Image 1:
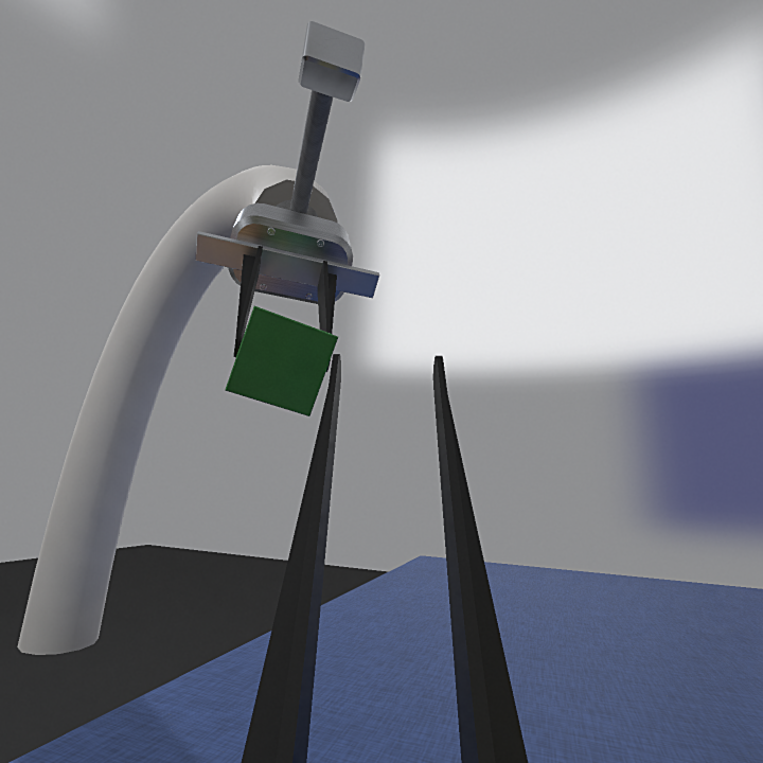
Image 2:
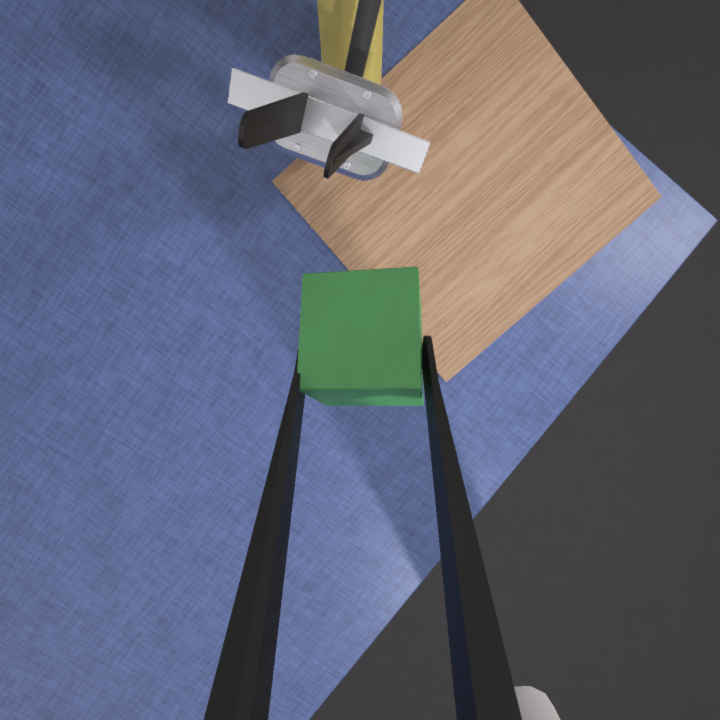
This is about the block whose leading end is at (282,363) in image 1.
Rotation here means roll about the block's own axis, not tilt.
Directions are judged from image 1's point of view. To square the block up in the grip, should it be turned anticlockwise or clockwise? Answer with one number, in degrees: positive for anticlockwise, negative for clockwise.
10
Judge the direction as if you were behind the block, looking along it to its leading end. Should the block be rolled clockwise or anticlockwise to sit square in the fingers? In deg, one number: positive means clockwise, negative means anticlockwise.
10
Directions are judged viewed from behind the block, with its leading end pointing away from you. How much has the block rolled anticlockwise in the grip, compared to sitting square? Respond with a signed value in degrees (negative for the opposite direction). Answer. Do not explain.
10
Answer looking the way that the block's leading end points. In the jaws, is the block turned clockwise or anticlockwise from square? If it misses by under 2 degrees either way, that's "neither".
anticlockwise
